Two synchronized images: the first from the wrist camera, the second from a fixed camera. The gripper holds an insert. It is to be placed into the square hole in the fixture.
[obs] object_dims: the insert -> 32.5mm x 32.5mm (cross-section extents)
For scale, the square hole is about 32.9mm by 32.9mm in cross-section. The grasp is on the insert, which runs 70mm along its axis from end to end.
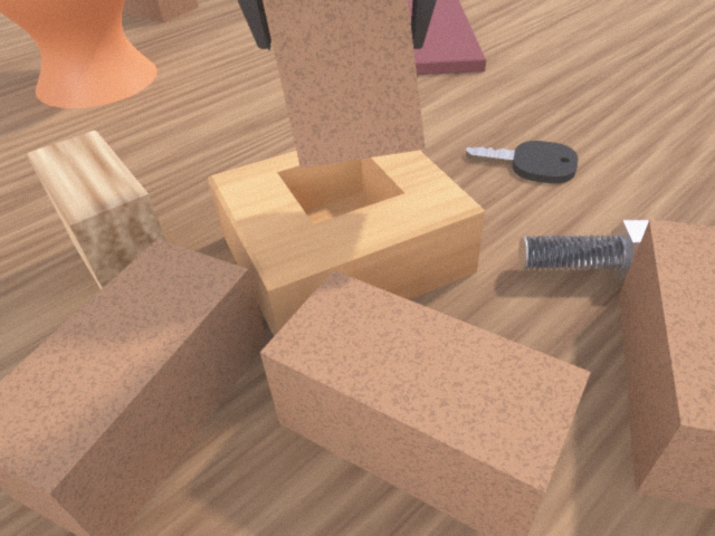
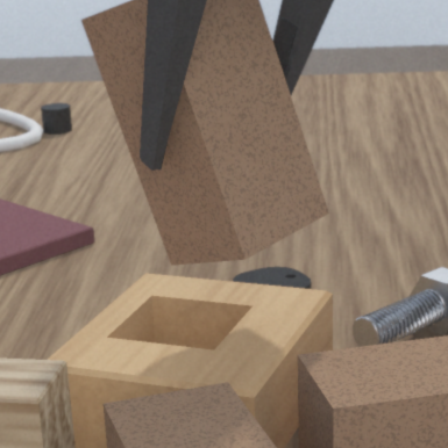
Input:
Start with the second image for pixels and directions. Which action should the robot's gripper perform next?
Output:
Swing the insert's upper end 17 degrees right and 8 degrees closer to the camera, pivoting on its tip. Roll it 27 degrees counterclockwise, as seen from its upper end. Move the insert 20.3 mm left and 8.1 mm farther from the camera. Then slide it straight in.
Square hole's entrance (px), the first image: (339, 182)
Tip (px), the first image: (364, 142)
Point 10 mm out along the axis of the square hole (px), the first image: (336, 157)
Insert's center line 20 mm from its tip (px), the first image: (352, 68)
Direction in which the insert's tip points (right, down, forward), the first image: [0.16, 0.88, 0.45]
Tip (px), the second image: (249, 239)
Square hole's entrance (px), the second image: (181, 321)
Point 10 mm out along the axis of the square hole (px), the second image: (179, 289)
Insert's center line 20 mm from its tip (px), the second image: (225, 171)
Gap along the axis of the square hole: 27.0 mm
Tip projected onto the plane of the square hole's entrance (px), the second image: (252, 329)
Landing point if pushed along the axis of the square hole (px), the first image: (368, 217)

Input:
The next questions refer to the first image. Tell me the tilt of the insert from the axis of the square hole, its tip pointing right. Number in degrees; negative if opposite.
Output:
+6
